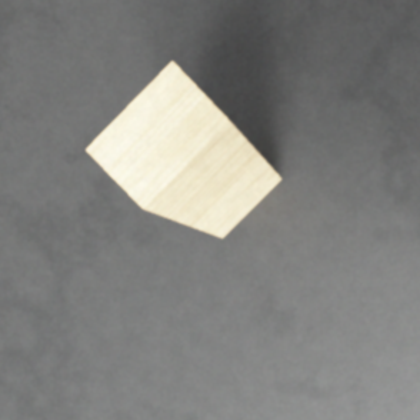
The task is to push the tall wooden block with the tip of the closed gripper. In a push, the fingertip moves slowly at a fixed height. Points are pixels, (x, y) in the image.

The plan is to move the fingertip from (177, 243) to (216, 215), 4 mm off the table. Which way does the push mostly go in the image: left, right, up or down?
right

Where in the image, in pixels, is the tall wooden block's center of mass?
(202, 167)

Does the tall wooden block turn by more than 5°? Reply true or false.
true
